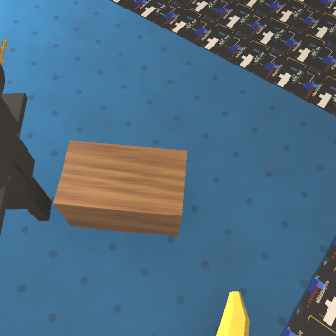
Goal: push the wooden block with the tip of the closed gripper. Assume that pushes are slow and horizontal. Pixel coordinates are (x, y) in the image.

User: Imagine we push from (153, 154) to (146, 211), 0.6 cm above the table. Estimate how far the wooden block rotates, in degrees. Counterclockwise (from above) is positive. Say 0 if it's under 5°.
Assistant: -37
